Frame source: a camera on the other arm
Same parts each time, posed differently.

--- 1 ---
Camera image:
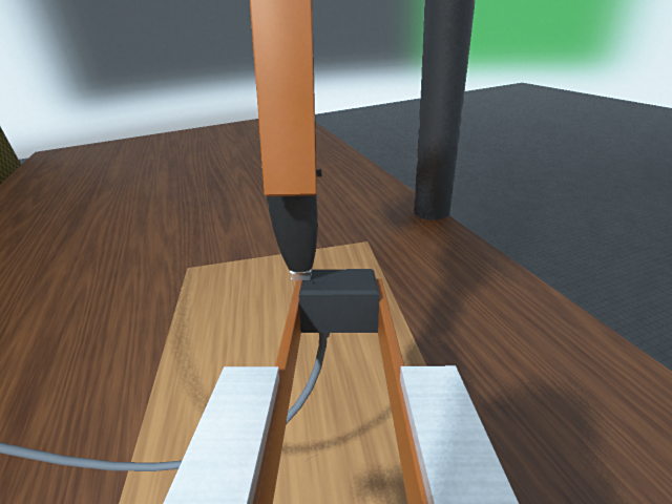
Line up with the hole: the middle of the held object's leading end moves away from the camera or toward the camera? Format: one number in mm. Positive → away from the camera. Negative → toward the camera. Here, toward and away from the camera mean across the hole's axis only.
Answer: -2.9
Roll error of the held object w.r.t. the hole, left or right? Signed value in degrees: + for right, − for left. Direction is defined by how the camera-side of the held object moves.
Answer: 3
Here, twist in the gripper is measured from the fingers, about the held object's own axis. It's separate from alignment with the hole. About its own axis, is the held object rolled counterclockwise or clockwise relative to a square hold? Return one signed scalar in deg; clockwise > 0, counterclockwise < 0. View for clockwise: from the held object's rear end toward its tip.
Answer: 0
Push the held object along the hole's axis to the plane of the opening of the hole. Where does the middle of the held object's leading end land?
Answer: [301, 280]
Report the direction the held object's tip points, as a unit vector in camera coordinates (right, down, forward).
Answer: [0.02, 0.73, 0.68]

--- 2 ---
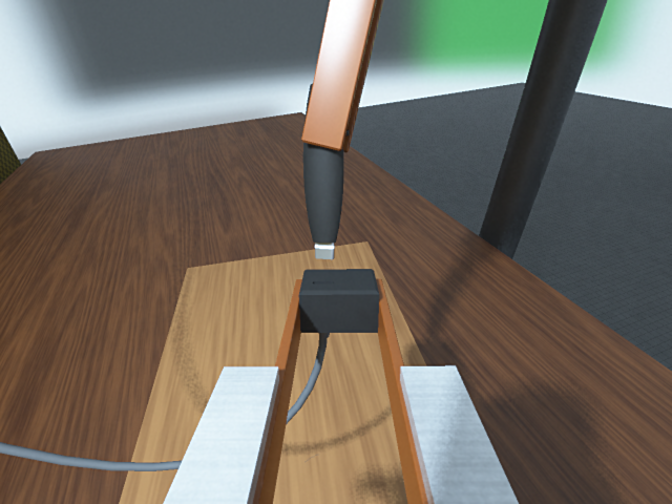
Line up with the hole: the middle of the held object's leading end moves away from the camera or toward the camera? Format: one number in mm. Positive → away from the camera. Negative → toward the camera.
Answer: -4.6
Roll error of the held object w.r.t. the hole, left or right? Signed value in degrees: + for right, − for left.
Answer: -21
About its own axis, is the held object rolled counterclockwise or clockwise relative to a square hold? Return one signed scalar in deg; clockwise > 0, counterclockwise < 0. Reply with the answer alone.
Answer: 10
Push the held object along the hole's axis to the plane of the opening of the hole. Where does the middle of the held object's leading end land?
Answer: [325, 277]
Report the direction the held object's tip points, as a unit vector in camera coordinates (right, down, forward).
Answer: [0.01, 0.98, 0.17]

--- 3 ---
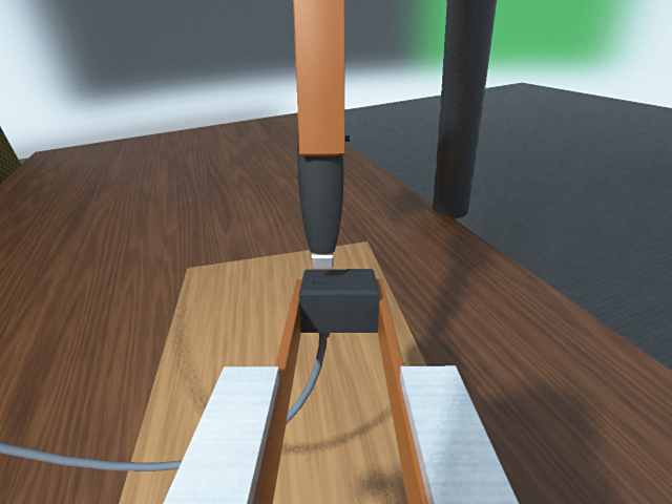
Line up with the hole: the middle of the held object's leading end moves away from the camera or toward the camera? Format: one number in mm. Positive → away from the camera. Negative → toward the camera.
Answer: 0.0
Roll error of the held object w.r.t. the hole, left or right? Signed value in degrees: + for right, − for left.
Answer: 0
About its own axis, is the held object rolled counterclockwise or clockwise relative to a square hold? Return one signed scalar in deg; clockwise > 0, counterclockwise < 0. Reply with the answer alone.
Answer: 0
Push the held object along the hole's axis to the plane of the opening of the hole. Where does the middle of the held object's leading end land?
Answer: [323, 282]
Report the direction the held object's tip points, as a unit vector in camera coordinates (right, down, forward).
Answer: [0.01, 0.94, 0.35]
